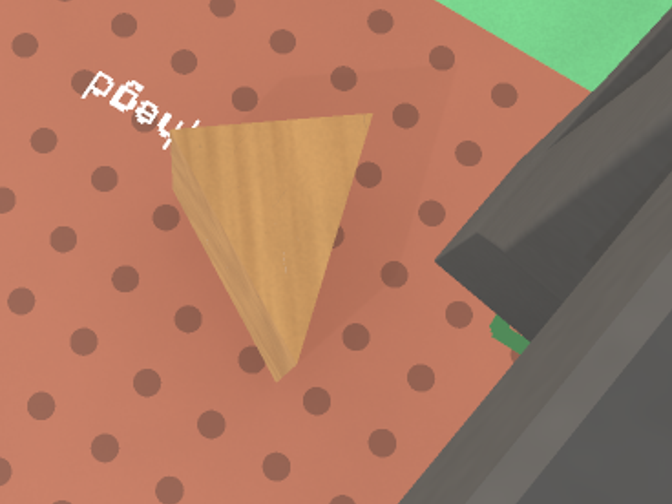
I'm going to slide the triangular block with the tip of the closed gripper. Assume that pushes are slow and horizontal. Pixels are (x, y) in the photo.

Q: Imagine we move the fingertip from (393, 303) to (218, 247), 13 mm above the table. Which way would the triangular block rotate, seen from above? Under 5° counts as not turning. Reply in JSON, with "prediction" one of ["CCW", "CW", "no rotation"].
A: {"prediction": "CW"}
